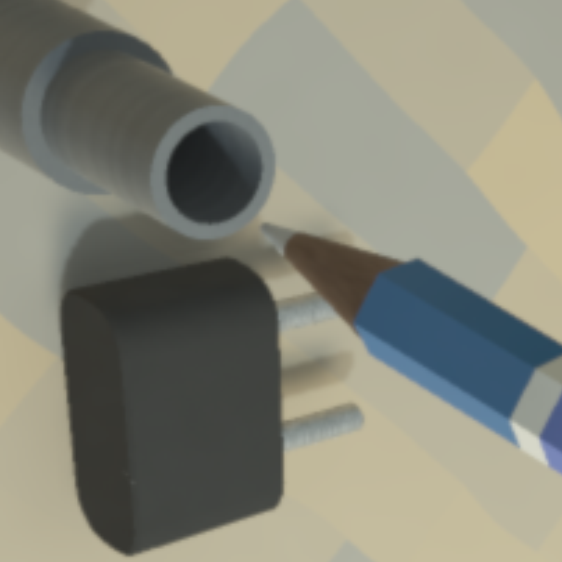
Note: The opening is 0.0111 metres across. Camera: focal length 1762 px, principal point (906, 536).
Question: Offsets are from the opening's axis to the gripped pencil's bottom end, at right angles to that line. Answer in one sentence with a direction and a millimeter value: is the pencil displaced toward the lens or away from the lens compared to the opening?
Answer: It is displaced 3.6 mm toward the lens.
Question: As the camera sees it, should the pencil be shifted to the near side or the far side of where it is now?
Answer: the far side
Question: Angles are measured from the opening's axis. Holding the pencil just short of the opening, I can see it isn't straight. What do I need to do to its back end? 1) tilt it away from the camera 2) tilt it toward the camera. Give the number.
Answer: 2
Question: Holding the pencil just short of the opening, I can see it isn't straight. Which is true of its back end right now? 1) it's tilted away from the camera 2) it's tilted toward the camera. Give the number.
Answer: 1
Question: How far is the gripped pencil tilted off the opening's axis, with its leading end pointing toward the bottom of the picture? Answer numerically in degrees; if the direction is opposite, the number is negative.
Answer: -3
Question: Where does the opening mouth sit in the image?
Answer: (215, 173)
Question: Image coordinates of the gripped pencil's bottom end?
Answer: (264, 227)
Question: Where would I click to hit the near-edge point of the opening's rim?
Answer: (172, 150)
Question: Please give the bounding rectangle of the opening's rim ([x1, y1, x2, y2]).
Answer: [165, 120, 262, 224]
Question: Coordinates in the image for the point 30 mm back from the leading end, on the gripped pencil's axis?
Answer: (500, 371)
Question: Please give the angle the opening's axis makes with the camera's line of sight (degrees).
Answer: 36 degrees
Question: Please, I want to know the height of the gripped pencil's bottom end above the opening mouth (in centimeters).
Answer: 1.52 cm
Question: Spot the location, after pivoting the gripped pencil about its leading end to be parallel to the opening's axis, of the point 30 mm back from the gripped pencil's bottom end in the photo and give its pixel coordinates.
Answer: (461, 334)
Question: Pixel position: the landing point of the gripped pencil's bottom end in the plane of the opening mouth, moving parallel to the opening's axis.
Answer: (176, 179)
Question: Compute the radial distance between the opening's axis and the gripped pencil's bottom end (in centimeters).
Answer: 0.43 cm
